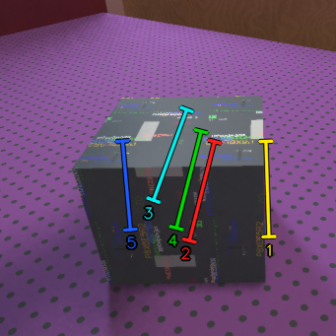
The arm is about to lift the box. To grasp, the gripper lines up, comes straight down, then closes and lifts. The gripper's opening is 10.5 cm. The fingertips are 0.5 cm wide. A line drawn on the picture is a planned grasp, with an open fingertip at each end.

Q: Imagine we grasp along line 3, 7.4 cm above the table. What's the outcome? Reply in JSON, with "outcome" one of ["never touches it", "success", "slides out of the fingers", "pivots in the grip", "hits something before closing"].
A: {"outcome": "success"}
